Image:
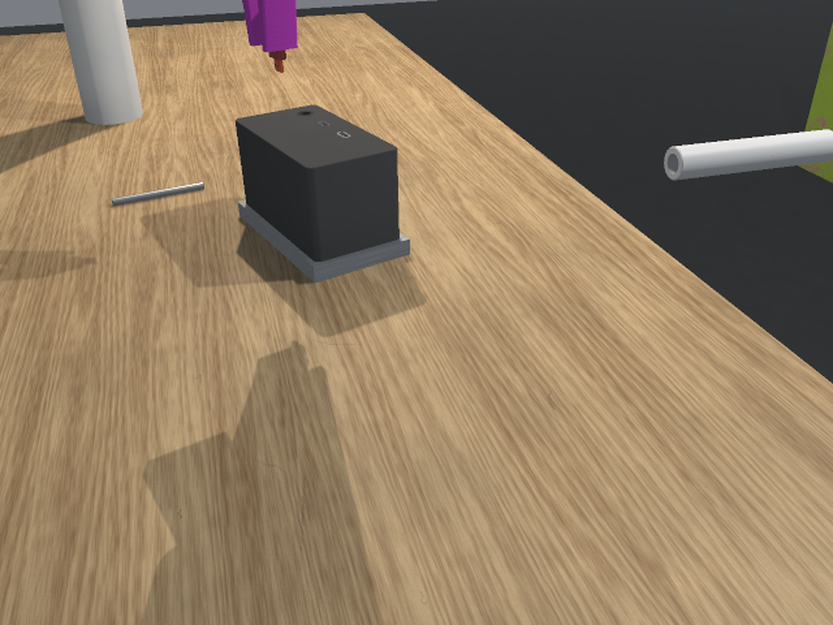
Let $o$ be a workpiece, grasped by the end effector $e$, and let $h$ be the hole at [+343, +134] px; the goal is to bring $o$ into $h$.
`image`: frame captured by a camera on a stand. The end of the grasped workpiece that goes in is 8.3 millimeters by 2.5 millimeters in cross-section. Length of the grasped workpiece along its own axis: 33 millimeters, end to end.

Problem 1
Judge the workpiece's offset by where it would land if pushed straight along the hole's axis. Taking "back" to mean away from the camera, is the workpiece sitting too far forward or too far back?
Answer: too far forward
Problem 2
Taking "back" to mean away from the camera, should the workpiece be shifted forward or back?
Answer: back
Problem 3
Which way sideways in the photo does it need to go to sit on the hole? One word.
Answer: right
